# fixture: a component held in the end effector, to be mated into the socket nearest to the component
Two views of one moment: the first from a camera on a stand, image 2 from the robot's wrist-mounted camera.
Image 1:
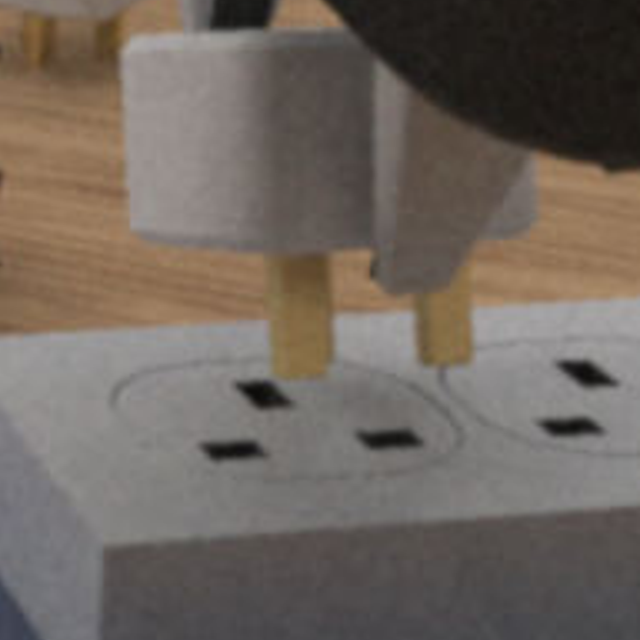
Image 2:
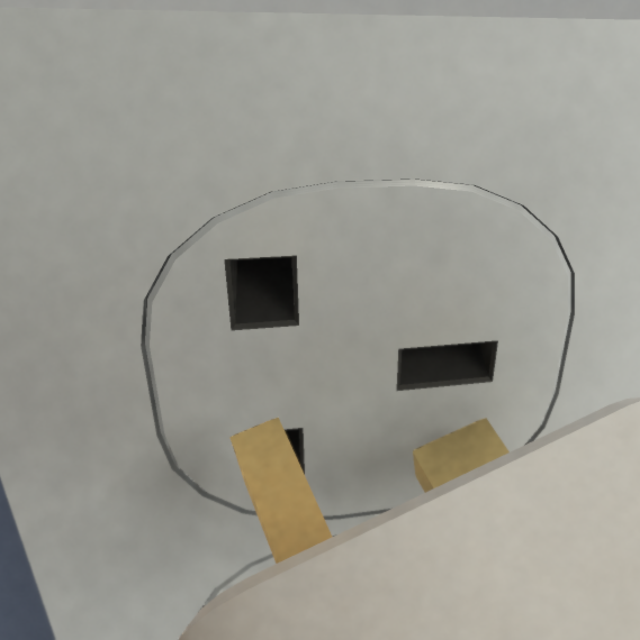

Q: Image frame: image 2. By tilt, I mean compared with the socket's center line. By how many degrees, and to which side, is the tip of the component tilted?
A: 17° to the left

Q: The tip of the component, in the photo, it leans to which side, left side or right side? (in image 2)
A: left

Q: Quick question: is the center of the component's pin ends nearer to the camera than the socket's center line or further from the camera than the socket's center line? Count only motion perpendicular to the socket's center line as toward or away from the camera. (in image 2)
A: further

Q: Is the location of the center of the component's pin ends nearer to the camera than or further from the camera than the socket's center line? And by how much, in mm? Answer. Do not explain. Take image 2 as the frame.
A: further, 7 mm

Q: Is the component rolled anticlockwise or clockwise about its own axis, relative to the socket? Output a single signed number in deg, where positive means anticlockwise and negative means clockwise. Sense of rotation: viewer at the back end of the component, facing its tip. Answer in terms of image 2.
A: +7

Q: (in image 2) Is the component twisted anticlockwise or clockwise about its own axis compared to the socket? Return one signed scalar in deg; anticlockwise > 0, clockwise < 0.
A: +7

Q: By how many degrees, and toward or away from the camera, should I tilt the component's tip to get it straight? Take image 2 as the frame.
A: 2 degrees, away from the camera.
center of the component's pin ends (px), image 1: (336, 364)
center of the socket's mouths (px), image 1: (284, 416)
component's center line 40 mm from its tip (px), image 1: (321, 68)
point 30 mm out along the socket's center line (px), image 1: (299, 206)
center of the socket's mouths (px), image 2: (371, 372)
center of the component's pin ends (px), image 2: (378, 475)
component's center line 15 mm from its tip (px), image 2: (446, 606)
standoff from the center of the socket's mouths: 7 mm
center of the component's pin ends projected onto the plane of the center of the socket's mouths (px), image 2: (371, 420)
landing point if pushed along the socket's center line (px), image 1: (332, 412)
